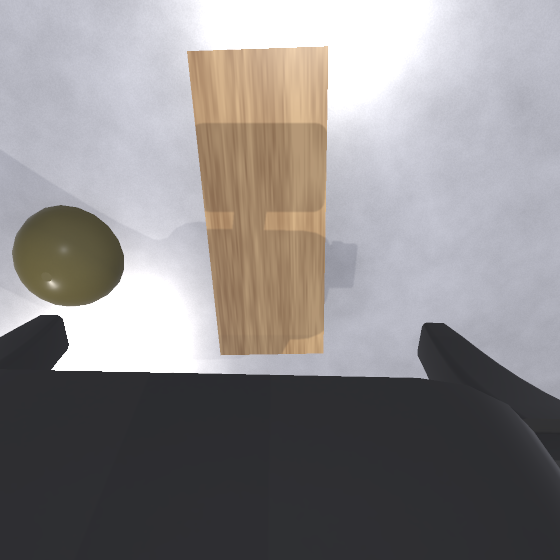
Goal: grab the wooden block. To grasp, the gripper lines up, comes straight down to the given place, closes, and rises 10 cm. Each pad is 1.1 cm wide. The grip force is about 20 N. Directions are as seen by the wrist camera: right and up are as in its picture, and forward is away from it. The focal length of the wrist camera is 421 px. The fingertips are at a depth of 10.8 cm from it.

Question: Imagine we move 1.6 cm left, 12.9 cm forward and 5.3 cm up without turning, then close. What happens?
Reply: A finger hits the wooden block on the way in.
